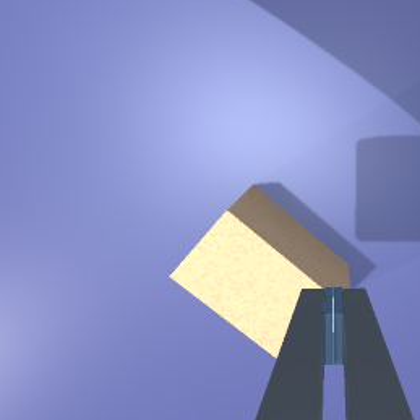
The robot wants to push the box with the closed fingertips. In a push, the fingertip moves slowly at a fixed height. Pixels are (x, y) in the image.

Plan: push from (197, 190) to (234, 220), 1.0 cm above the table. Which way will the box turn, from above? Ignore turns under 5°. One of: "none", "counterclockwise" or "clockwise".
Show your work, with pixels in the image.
In the image, it goes mostly right.
The center of mass is at (271, 269). Projected to the push's height, it's at (277, 255).
The push's line passes through the center of mass.
Pushing right, through the center of mass, slides it with almost no turn.
Answer: none
